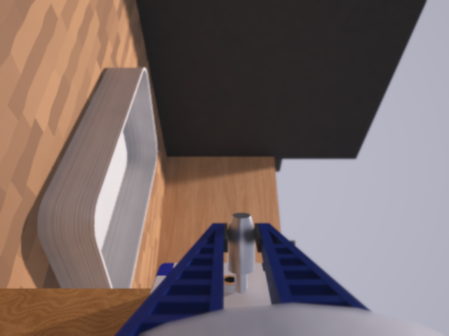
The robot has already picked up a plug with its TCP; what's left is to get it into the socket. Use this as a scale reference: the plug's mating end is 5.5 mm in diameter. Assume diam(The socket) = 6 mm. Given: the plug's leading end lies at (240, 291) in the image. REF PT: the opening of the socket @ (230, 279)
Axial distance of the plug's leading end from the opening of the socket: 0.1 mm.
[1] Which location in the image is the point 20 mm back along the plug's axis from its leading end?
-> (241, 249)

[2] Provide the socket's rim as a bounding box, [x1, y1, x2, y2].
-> [224, 276, 236, 282]

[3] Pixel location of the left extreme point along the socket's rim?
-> (224, 279)

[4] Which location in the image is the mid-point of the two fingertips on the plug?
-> (240, 229)

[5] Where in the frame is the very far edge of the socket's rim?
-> (230, 276)

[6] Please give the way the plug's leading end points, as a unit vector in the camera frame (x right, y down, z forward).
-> [0.00, 0.98, 0.20]

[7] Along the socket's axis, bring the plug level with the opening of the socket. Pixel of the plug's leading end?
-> (240, 291)

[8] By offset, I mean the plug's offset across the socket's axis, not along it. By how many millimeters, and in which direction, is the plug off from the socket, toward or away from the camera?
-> 11.2 mm toward the camera

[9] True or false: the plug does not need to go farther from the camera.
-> False

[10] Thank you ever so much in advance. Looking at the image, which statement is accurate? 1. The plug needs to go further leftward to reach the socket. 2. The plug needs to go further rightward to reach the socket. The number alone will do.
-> 1

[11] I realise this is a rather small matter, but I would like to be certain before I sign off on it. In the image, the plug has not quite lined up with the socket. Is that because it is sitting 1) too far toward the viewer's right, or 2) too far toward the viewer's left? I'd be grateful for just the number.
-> 1

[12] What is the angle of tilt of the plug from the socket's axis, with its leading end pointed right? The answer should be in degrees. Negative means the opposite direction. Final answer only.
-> 0
